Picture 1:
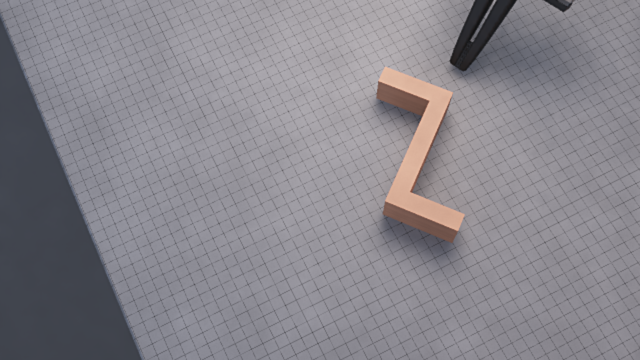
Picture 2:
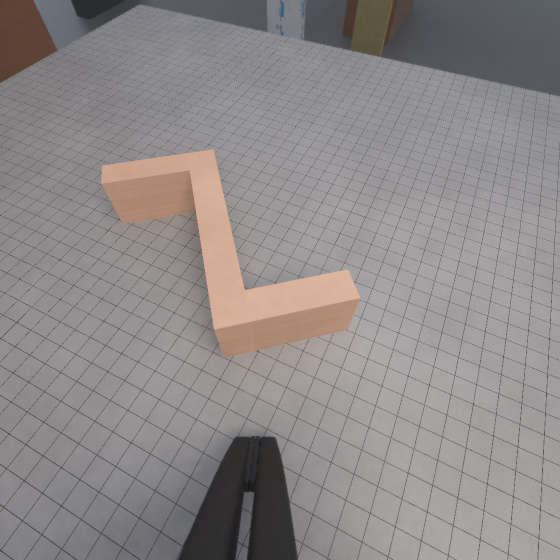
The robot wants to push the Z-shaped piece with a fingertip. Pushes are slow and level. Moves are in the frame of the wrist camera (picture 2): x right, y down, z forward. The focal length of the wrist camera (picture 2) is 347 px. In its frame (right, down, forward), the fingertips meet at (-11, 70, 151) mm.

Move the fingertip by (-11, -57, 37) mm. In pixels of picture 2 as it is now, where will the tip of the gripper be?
(239, 305)

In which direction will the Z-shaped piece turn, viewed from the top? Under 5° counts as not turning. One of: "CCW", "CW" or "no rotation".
no rotation
